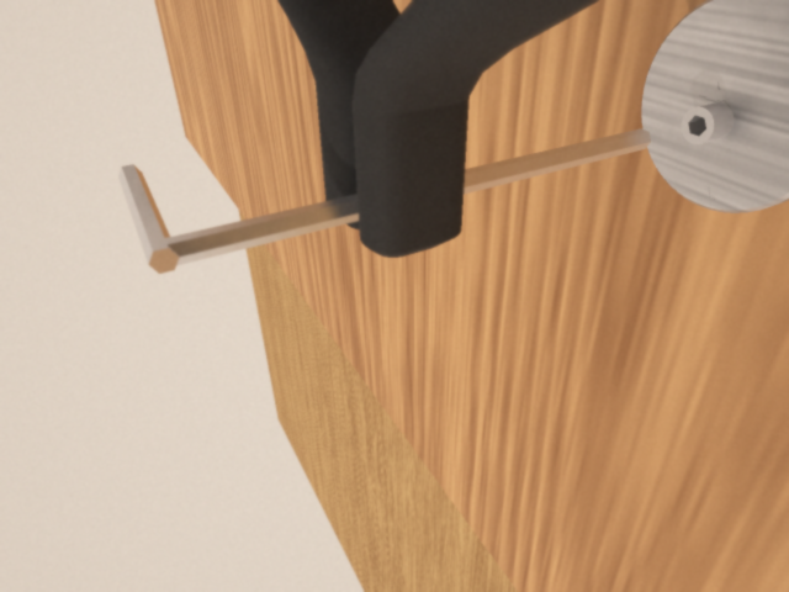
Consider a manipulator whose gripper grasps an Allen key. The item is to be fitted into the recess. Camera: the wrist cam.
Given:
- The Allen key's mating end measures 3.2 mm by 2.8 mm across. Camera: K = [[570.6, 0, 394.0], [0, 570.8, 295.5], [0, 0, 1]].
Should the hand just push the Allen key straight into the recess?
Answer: Yes. It's lined up and straight, so guide it straight in.
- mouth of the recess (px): [697, 125]
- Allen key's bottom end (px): [643, 138]
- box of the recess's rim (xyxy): [688, 115, 706, 136]
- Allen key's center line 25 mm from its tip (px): [515, 169]
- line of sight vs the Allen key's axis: 41.5°
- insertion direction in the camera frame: [0.88, -0.28, 0.38]
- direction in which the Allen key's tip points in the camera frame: [0.88, -0.28, 0.38]
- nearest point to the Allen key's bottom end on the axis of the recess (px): [643, 138]
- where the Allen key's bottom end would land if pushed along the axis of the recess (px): [697, 125]
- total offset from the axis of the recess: 0.0 mm
